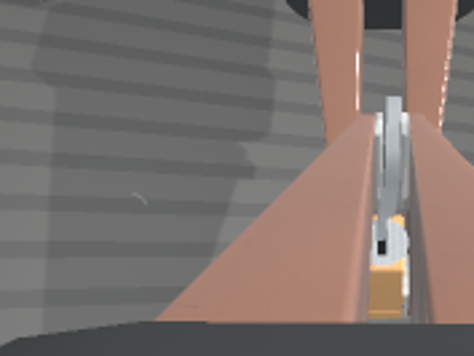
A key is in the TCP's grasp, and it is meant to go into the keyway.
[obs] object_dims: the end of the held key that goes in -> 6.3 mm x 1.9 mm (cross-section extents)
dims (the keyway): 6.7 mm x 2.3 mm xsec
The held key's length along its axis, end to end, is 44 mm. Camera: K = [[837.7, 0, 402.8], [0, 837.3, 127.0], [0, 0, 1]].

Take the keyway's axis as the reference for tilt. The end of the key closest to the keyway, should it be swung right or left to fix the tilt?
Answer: It should be swung right.
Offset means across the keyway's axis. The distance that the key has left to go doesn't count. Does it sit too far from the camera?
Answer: Yes.
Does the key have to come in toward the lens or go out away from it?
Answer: in
